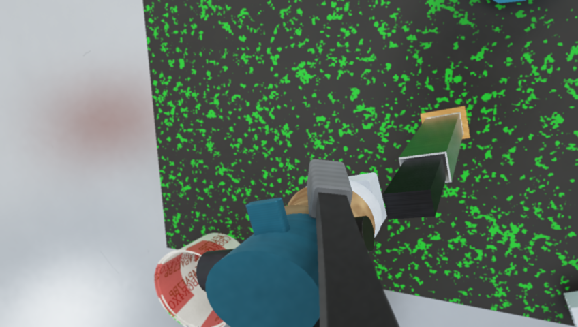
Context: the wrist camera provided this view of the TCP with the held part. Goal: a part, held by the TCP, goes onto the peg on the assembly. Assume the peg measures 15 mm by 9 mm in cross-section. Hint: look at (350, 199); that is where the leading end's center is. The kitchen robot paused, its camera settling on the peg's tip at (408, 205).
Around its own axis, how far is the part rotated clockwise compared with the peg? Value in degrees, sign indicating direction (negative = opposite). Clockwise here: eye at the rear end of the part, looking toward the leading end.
-2.8
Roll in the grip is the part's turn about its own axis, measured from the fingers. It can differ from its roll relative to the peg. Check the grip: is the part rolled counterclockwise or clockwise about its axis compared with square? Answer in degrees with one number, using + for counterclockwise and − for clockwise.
24.6
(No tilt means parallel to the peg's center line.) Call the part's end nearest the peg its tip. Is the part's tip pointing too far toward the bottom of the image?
Yes
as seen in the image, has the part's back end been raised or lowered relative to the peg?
it's been raised.
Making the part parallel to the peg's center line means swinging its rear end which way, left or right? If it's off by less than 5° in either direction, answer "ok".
ok
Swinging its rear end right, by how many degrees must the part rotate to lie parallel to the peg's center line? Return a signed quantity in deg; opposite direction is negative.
0.7
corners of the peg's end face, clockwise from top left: (382, 194), (430, 189), (435, 216), (388, 219)
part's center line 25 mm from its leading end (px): (324, 227)
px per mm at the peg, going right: 3.2
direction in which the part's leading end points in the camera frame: [0.42, -0.24, 0.87]
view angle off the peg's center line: 23.8°
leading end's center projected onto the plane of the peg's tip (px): (351, 198)
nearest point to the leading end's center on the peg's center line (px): (408, 205)
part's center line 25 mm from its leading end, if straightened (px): (325, 230)
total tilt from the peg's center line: 2.4°
